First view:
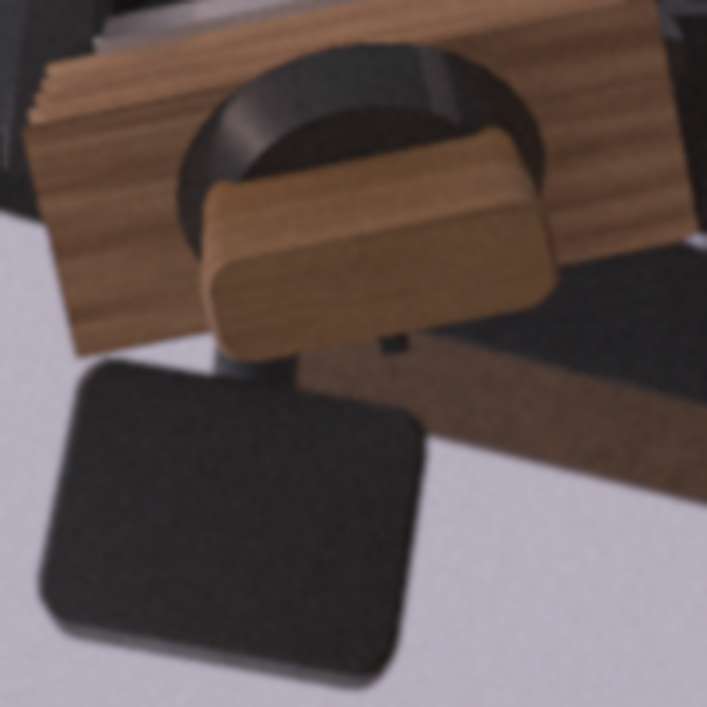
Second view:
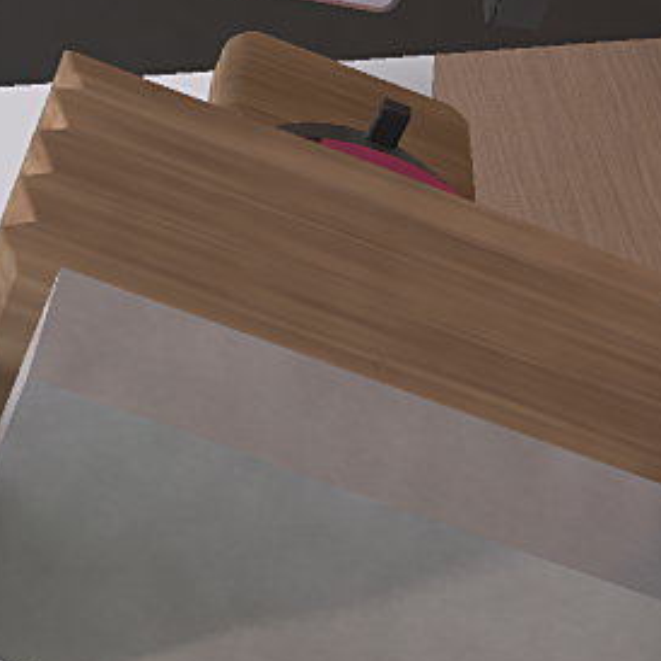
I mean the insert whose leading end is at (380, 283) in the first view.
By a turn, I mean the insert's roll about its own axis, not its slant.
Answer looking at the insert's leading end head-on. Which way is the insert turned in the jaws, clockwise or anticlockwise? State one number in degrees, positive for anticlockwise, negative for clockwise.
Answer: 20
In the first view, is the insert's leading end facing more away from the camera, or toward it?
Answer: toward
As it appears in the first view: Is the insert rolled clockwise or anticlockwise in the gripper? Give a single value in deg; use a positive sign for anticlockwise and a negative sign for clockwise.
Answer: 20
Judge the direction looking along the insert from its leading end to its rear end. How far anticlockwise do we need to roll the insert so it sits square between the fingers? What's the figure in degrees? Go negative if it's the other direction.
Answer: -20
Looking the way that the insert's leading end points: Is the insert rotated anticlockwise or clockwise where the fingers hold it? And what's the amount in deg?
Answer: 20° clockwise
